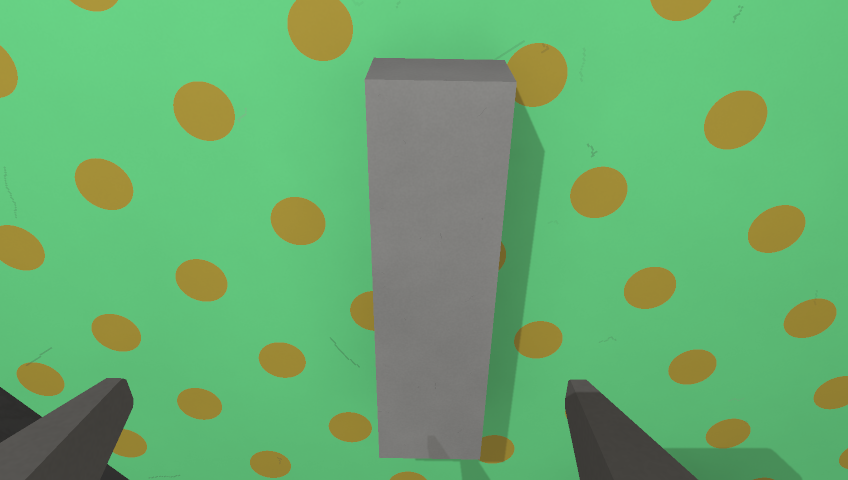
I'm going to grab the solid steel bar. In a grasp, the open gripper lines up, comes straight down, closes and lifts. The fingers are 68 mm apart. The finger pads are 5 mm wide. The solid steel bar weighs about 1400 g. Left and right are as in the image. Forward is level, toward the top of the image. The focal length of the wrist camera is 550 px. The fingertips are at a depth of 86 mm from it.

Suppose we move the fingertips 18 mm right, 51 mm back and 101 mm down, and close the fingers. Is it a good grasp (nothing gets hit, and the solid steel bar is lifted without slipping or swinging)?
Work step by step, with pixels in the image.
Open fingertips: [348, 288] and [537, 289]
Their height above the table: 18 mm
Way in: clear.
The fingers overlap it by 10 mm from their tips.
Width at the pads: 41 mm
Once gripped, the pads press on it head-on.
Weight: about 1400 g
Center of mass: [433, 284], 1 mm horizontally from the middle of where it's gripped
The pads can hold that.
Answer: Yes.
